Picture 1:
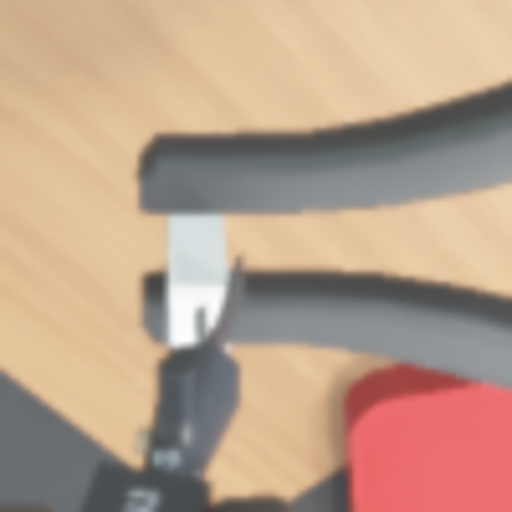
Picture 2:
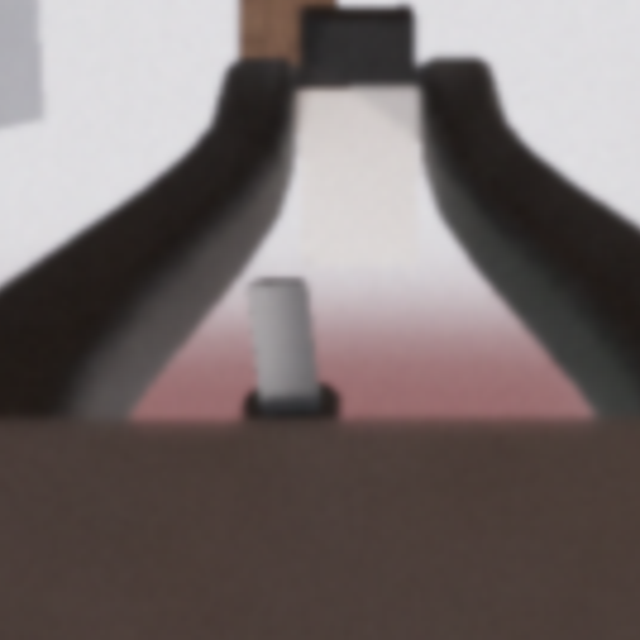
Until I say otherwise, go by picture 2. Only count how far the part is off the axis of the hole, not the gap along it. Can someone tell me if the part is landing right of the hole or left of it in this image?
It's landing left of it.
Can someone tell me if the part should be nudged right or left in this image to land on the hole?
It should be nudged right.
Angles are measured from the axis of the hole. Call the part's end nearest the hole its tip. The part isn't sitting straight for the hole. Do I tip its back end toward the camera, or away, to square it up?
Toward
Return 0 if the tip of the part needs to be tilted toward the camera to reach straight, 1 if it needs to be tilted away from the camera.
1
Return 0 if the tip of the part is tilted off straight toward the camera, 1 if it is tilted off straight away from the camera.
0
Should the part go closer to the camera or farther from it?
Farther
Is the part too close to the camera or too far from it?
Too close
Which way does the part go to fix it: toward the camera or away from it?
Away from the camera, 3.7 mm.
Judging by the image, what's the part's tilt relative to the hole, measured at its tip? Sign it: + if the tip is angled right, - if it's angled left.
-3.5°
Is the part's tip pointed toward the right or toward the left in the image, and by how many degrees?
Toward the left, 3.5°
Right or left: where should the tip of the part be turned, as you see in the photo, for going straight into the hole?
right
